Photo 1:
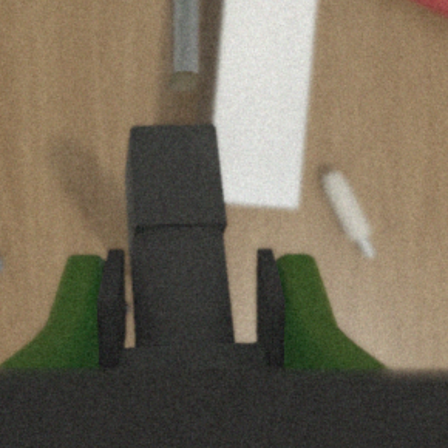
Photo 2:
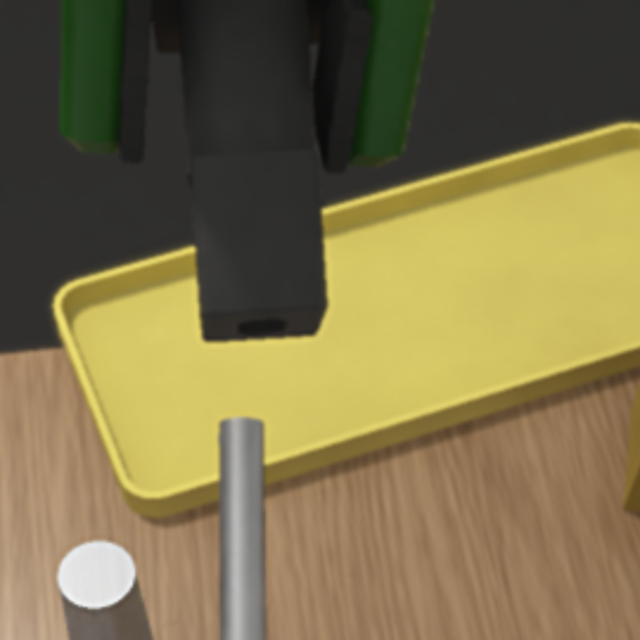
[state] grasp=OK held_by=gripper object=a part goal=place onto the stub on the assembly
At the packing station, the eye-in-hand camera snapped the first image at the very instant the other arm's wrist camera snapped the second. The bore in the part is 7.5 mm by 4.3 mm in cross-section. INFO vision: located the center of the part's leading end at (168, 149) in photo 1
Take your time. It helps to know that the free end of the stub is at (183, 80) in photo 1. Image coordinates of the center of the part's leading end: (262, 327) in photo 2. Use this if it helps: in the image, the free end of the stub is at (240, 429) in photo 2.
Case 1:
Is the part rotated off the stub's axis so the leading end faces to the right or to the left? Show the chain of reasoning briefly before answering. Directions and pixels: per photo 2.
Leading end at (262, 327)
20 mm back along its center line: (247, 94)
If it were straight, that would be at (259, 112)
The difference has a component of 12.5 px to the left
At about 11.48 px/mm, that's 12.5 / 11.48 = 1.1 mm
Its tail end leans asin(1.1 / 20) = 3° that way, so its leading end points to the right
=> right
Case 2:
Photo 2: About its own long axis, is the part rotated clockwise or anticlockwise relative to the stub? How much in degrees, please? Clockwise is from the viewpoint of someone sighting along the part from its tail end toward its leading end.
clockwise, 1°
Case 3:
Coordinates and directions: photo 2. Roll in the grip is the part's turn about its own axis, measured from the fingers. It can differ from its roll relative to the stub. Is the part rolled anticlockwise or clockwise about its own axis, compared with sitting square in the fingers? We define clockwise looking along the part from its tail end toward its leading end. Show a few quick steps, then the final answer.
Across its leading end, its midline runs from (200, 331) to (323, 323)
Square in the fingers, that would run from (201, 329) to (322, 324)
So it's rolled about 7° clockwise
=> clockwise
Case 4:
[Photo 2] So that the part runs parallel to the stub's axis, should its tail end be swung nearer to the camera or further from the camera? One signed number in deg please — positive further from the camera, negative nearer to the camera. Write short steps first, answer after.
Leading end at (262, 327)
20 mm back along its center line: (247, 94)
If it were straight, that would be at (259, 112)
The difference has a component of 22.1 px nearer to the camera
At about 5.9 px/mm, that's 22.1 / 5.9 = 3.7 mm
Its tail end leans asin(3.7 / 20) = 11° that way, so its leading end points further from the camera
=> 11
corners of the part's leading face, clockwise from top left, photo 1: (130, 123), (217, 122), (202, 172), (123, 174)
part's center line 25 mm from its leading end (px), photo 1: (184, 347)
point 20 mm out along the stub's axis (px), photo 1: (184, 234)
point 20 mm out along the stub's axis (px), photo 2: (238, 207)
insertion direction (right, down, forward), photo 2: [0.01, 0.98, -0.19]
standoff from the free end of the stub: 9.2 mm
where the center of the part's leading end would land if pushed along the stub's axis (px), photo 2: (263, 430)
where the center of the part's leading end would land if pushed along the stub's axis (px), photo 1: (168, 81)
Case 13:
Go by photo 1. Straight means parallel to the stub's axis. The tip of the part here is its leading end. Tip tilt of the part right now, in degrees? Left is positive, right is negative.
+4°
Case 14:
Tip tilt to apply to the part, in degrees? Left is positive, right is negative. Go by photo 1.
-4°
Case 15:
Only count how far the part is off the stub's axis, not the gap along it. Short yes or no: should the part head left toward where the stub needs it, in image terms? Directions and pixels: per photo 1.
No
